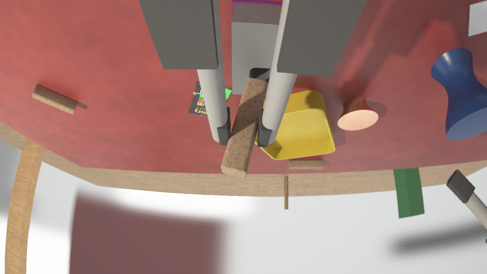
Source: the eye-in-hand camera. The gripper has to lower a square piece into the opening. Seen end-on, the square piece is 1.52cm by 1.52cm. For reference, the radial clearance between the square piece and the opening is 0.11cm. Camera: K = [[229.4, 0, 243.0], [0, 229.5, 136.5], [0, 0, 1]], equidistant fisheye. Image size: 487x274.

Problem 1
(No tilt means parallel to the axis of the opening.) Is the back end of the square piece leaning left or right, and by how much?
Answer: Left, 11°
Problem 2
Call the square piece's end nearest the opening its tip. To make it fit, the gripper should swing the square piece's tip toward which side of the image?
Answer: Left
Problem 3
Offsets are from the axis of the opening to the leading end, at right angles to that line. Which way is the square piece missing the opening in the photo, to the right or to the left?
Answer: It's missing it to the left.
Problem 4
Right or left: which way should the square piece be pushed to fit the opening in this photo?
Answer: It should be pushed to the right.
